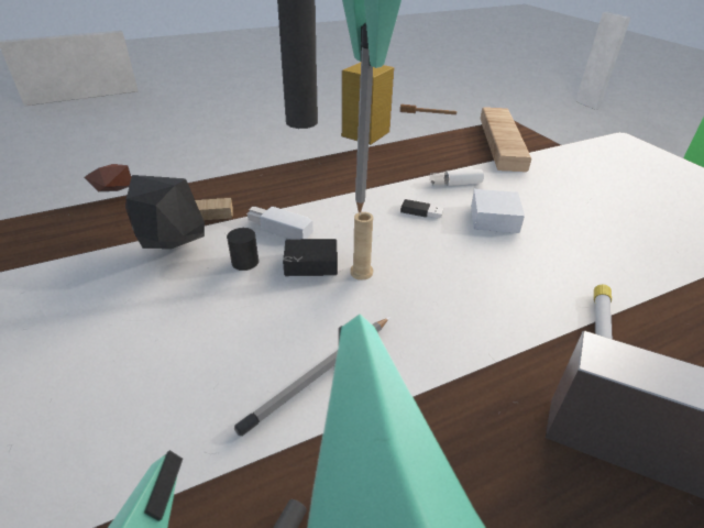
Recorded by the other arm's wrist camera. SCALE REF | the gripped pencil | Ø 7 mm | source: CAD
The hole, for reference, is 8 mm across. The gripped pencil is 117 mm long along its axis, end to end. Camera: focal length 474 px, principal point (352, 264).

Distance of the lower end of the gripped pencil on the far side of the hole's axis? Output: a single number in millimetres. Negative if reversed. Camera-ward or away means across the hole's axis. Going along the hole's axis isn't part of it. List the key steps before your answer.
Lower end at (359, 215), hole at (363, 216)
Gap along the axis ≈ 0.2 mm
Pushed straight in, it lands at (359, 215)
Its miss has a component of 1.1 px away from the camera
Scale that way ≈ 0.81 px/mm
Offset = 1.1 / 0.81 = 1.4 mm
=> 1.4

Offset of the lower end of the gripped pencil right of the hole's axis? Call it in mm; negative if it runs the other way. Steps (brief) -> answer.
Lower end at (359, 215), hole at (363, 216)
Gap along the axis ≈ 0.2 mm
Pushed straight in, it lands at (359, 215)
Its miss has a component of 4.4 px left
Scale that way ≈ 1.49 px/mm
Offset = 4.4 / 1.49 = 3.0 mm
=> -3.0

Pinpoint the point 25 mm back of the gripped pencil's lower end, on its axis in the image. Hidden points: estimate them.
(361, 182)

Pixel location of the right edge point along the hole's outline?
(369, 216)

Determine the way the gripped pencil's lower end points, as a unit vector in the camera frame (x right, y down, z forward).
[-0.03, 0.78, 0.62]

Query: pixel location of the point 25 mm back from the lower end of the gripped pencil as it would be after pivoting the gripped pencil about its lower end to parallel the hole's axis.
(360, 182)

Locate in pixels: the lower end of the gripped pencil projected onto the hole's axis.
(363, 216)
